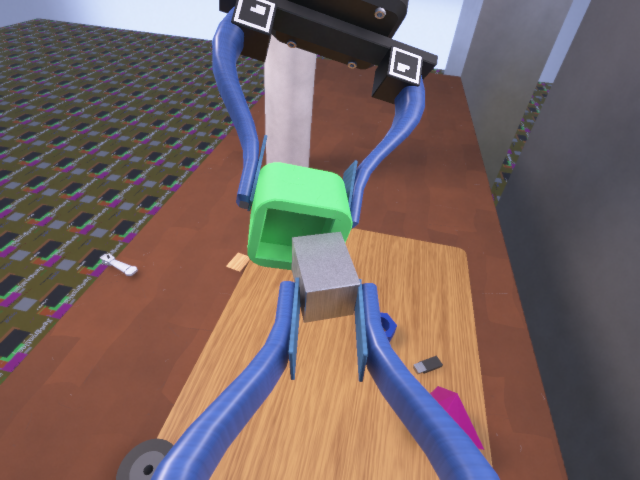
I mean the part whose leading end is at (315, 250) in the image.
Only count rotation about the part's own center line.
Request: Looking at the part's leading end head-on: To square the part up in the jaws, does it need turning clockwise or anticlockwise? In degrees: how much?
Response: 3 deg clockwise
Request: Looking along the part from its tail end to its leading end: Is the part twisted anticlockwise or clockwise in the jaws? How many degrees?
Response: 3 deg clockwise
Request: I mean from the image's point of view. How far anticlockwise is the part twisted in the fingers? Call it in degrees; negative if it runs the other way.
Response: -3
